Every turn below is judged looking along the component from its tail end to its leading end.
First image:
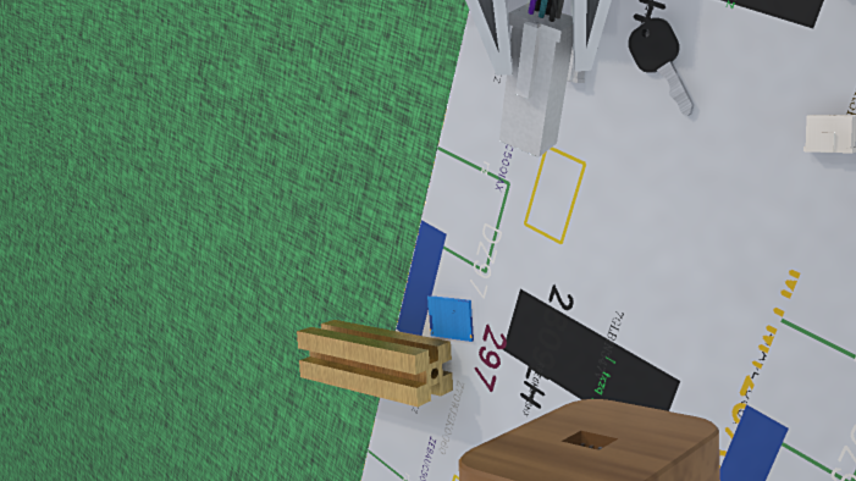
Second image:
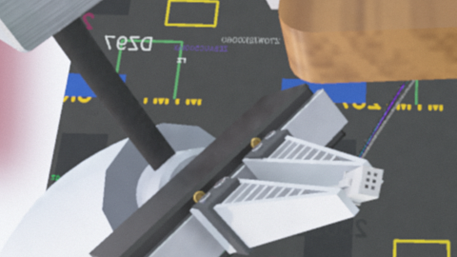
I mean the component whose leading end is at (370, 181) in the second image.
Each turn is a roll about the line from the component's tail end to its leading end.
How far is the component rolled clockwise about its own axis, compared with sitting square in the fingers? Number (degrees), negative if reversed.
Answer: +32
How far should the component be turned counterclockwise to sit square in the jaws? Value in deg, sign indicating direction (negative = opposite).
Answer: +32
